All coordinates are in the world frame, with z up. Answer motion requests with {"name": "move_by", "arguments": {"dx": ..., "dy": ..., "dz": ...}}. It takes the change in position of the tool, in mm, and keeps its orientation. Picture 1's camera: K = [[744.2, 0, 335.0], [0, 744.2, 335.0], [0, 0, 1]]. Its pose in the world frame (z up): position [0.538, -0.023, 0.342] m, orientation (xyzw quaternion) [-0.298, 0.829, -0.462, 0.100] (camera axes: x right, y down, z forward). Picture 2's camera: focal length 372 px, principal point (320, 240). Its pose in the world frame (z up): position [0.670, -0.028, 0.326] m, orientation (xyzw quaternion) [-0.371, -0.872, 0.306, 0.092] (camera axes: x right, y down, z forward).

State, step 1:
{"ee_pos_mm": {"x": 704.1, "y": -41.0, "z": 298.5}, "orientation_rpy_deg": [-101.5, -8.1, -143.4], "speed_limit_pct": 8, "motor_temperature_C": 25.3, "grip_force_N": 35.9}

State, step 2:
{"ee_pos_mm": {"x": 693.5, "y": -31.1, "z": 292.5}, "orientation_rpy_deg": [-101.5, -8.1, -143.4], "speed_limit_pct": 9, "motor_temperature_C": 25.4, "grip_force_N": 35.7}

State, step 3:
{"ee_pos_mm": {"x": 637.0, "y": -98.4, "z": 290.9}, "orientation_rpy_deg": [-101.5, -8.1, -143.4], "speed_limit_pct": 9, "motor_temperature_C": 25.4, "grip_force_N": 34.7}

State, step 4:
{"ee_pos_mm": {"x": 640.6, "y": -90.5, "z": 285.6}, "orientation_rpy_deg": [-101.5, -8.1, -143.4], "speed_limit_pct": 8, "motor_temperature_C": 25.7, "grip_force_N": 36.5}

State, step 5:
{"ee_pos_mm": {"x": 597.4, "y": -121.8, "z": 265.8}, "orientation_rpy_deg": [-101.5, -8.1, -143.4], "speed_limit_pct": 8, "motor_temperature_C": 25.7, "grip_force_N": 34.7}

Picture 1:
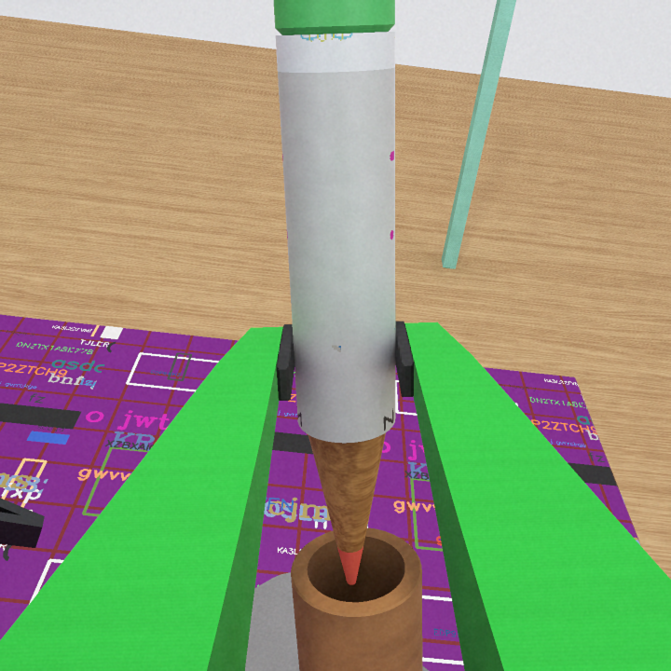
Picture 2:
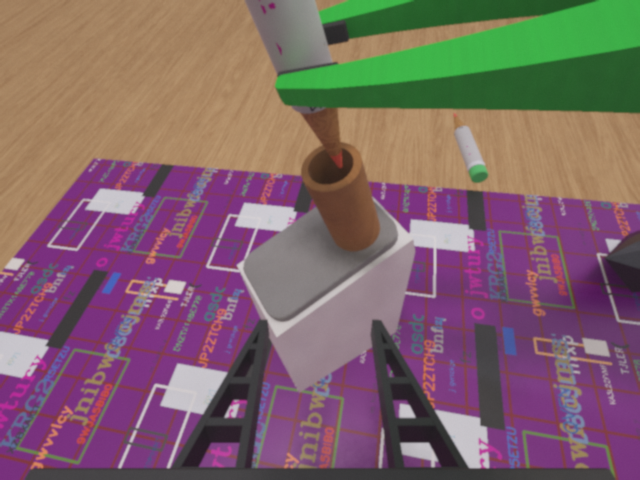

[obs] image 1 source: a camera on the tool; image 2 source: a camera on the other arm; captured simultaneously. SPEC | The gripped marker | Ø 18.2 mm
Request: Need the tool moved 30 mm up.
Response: {"name": "move_by", "arguments": {"dx": 0.0, "dy": 0.0, "dz": 30.0}}

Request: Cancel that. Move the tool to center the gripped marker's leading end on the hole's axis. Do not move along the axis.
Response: {"name": "move_by", "arguments": {"dx": 1.8, "dy": -4.3, "dz": -0.7}}

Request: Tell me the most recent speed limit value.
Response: 8%
